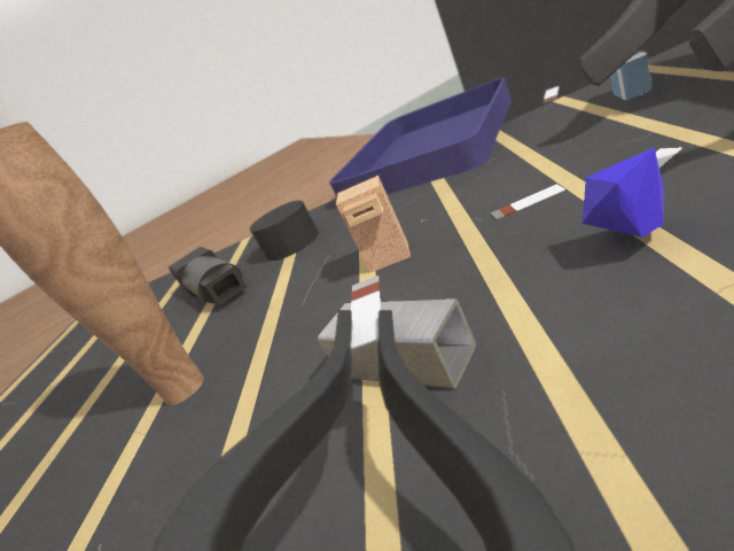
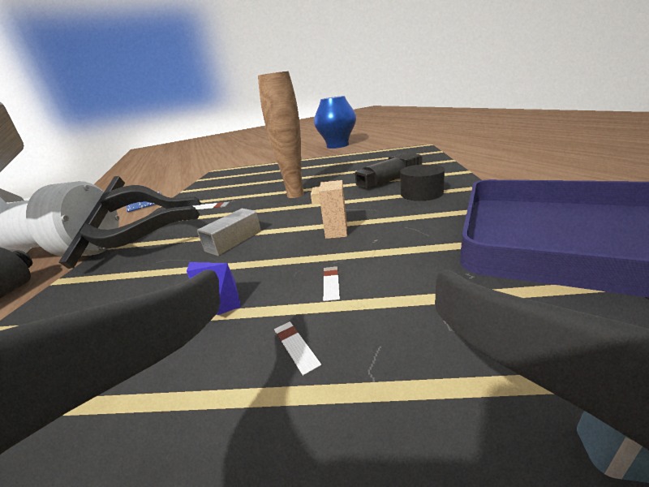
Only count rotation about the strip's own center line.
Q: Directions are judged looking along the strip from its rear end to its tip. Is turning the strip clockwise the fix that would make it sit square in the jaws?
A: yes

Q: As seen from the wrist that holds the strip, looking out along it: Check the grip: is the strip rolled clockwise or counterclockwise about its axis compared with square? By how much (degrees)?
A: counterclockwise, 24°

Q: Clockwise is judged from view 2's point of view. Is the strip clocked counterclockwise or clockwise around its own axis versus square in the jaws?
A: clockwise
